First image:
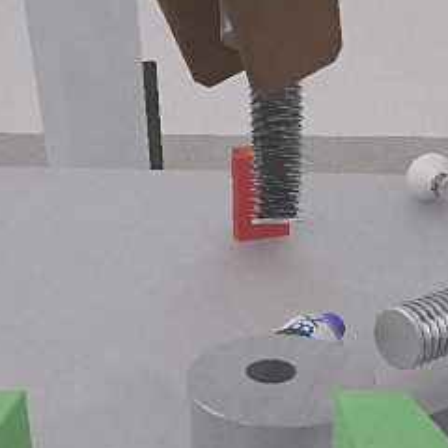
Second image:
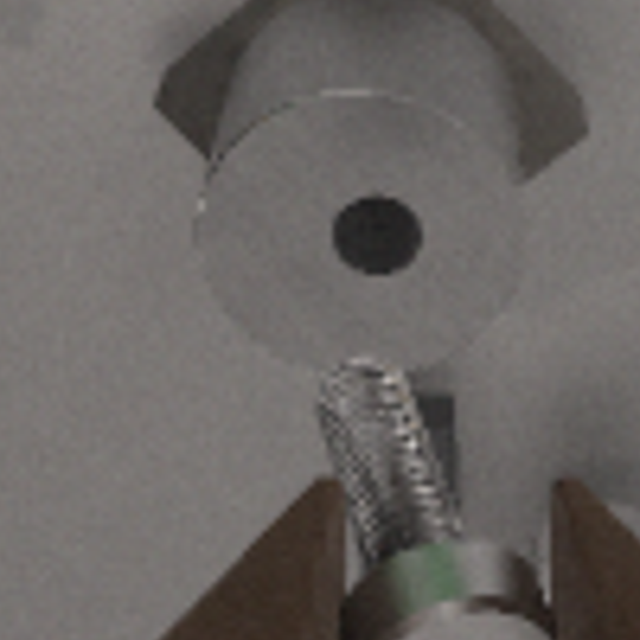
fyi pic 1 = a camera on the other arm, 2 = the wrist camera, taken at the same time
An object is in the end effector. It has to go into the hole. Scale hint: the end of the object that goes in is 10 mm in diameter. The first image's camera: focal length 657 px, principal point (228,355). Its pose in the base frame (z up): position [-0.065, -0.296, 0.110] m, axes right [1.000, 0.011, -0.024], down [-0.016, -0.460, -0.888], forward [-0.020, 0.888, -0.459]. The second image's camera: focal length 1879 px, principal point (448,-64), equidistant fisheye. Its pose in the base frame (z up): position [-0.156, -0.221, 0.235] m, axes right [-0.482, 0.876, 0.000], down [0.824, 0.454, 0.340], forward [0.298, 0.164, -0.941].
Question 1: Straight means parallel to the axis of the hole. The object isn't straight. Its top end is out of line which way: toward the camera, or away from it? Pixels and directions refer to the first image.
away
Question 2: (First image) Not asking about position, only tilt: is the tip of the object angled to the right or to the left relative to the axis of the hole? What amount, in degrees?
Right, 1.5 degrees
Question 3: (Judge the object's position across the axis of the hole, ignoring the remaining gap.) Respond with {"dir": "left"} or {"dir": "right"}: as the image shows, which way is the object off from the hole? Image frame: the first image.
{"dir": "right"}
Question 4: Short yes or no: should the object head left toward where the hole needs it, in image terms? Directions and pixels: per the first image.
Yes
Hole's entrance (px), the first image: (271,371)
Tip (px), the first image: (278,222)
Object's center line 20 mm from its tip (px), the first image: (276,108)
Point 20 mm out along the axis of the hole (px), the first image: (271,279)
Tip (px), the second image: (358,391)
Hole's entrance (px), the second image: (377,236)
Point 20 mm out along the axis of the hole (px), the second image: (370,326)
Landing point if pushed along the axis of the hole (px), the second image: (370,242)
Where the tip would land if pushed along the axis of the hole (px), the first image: (276,371)
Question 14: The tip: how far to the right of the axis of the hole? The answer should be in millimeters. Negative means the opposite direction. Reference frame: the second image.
-0.8
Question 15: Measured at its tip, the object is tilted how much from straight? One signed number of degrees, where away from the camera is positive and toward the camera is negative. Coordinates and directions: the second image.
-6.4°
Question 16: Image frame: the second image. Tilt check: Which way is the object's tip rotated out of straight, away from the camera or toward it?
The tip is rotated 6.4° toward the camera.
